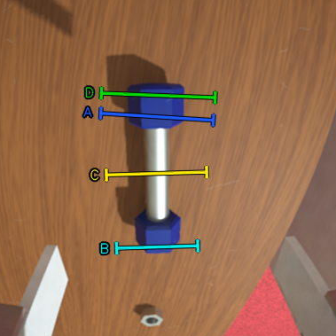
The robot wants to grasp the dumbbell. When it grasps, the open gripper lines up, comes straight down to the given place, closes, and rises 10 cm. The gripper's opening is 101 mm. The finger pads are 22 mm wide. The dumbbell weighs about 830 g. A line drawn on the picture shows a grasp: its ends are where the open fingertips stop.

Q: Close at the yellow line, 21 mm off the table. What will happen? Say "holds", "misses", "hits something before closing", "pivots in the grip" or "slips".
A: holds
